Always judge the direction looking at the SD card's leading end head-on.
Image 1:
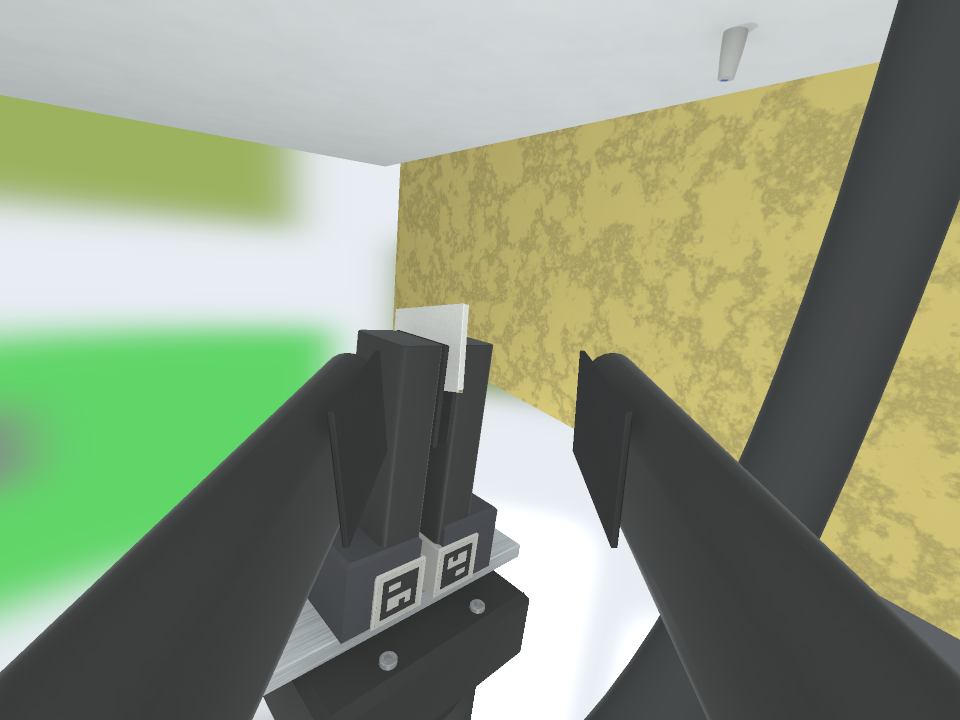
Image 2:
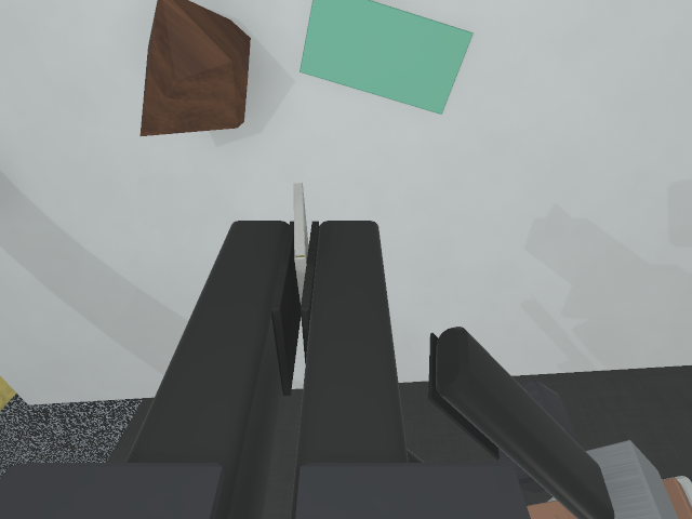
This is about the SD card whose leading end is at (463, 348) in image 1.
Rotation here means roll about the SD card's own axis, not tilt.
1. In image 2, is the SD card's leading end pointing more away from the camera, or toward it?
away
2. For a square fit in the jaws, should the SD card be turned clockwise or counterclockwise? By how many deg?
6 degrees counterclockwise
